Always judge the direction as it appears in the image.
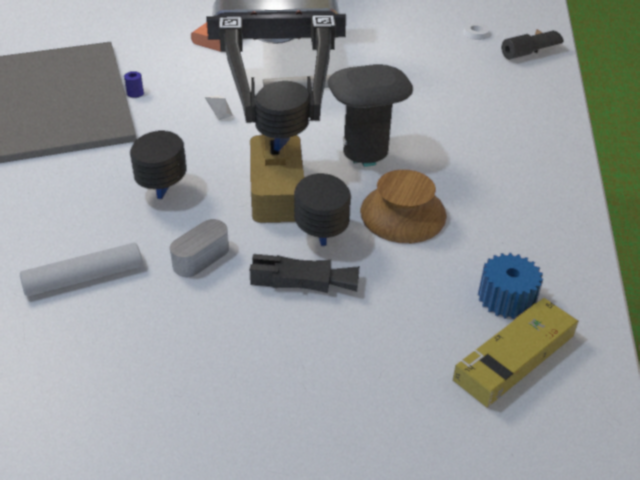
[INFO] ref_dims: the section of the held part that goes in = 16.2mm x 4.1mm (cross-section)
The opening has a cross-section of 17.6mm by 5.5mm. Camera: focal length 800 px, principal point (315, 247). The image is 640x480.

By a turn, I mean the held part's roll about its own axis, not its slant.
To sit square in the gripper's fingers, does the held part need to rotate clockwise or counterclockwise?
counterclockwise
